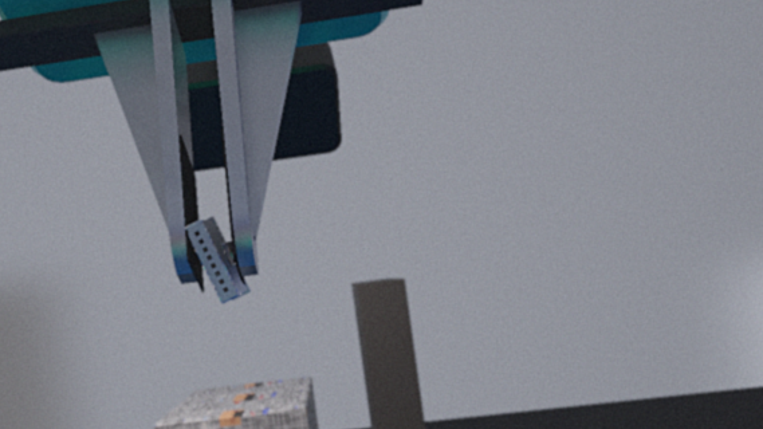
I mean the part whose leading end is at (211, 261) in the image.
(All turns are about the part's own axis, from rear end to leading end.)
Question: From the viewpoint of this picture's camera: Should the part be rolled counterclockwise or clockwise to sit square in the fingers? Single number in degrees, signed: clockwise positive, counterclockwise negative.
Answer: 20

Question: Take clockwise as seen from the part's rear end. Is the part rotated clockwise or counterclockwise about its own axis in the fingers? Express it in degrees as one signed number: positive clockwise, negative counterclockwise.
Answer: 20
